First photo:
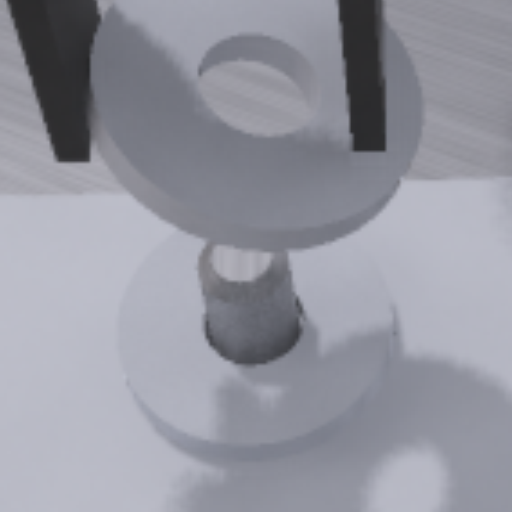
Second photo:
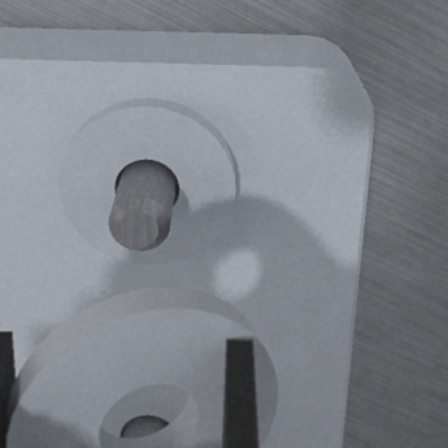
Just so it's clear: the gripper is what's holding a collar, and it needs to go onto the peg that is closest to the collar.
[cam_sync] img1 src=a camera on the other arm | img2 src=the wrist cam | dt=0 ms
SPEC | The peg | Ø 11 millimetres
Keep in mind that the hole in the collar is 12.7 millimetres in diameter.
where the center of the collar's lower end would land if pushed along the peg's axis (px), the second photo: (163, 251)
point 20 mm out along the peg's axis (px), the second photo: (122, 302)
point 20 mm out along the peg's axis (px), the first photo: (222, 158)
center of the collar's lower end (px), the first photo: (250, 110)
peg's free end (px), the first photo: (241, 256)
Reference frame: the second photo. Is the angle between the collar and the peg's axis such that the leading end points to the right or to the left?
left
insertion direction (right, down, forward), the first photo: [0.07, 0.58, 0.82]
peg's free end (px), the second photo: (138, 229)
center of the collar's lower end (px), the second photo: (142, 399)
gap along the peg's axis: 34.1 mm
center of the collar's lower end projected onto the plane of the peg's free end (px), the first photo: (279, 284)
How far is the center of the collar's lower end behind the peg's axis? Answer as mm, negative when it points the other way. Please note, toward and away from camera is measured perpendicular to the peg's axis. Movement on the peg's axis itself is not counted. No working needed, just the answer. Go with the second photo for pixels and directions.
3.4
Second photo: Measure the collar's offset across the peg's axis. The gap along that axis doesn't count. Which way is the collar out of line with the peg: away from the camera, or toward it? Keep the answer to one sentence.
It is out of line away from the camera.
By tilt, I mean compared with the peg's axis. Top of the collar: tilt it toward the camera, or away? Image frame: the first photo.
Away
